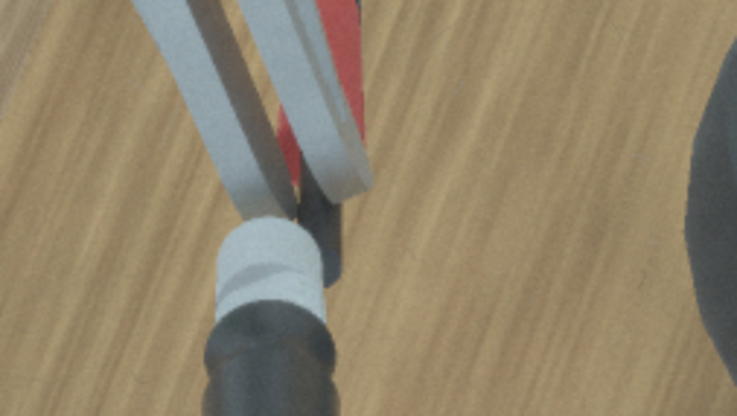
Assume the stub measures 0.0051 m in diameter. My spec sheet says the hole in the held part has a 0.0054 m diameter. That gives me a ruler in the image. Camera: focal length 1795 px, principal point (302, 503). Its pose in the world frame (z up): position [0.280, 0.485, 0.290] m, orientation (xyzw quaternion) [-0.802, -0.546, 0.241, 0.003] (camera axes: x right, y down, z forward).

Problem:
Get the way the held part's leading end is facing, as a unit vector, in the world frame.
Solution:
[-0.81, -0.01, -0.59]
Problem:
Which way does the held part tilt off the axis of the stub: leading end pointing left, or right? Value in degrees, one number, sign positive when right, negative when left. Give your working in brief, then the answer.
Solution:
Leading end at (269, 263)
20 mm back along its center line: (270, 352)
If it were straight, that would be at (263, 345)
The difference has a component of 7.6 px right
At about 10.17 px/mm, that's 7.6 / 10.17 = 0.7 mm
Its back end leans asin(0.7 / 20) = 2° that way, so its leading end points left
Answer: -2
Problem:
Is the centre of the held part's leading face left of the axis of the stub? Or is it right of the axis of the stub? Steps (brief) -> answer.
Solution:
Leading end at (269, 263), stub at (318, 267)
Gap along the axis ≈ 0.4 mm
Pushed straight on, it lands at (269, 262)
Its miss has a component of 49.8 px left
Scale that way ≈ 9.25 px/mm
Offset = 49.8 / 9.25 = 5.4 mm
Answer: Left
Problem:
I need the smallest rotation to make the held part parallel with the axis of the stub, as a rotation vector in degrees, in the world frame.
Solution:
[1, -3, -1]
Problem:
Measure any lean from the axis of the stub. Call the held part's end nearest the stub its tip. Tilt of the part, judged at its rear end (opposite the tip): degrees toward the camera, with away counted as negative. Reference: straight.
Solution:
-2°
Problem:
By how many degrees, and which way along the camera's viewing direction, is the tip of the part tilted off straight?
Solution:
2° toward the camera
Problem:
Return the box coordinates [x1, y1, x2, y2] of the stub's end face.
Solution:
[295, 245, 342, 289]
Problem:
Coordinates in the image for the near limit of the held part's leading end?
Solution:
(271, 216)
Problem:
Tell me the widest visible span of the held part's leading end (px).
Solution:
104
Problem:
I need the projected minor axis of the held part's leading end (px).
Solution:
94
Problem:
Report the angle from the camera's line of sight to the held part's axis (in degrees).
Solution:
26
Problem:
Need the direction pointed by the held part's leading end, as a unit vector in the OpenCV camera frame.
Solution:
[-0.02, -0.55, 0.84]
